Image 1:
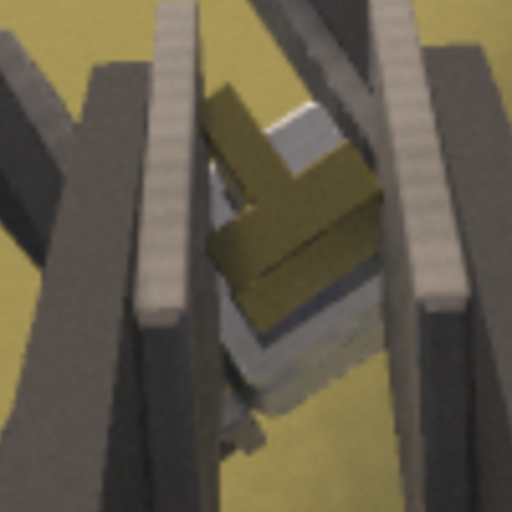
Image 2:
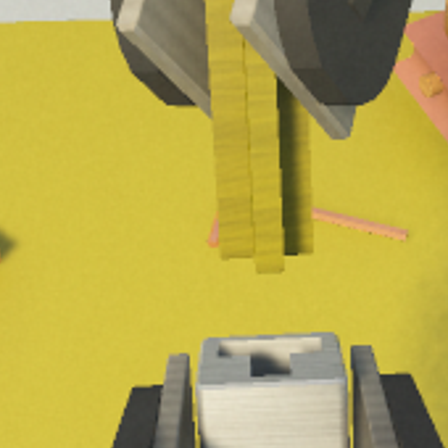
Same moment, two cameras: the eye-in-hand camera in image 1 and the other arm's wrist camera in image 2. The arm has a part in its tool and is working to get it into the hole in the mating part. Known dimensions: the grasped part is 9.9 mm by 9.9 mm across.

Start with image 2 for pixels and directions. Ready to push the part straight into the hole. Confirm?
Not yet. Roll the part 2° clockwise, as seen from its rear end. Then push it straight in.
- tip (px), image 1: (279, 230)
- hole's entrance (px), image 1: (286, 241)
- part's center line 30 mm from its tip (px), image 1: (258, 169)
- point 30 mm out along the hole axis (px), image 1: (268, 187)
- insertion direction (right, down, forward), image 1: [0.07, 0.30, 0.95]
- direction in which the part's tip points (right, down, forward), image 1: [0.07, 0.30, 0.95]
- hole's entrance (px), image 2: (270, 356)
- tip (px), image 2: (267, 260)
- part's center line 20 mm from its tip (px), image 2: (258, 65)
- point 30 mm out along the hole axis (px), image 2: (256, 71)
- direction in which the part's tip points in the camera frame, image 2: [0.05, 0.96, 0.26]
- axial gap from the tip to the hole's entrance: 10.5 mm
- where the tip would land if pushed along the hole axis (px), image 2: (272, 355)
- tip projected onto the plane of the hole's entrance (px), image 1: (285, 246)
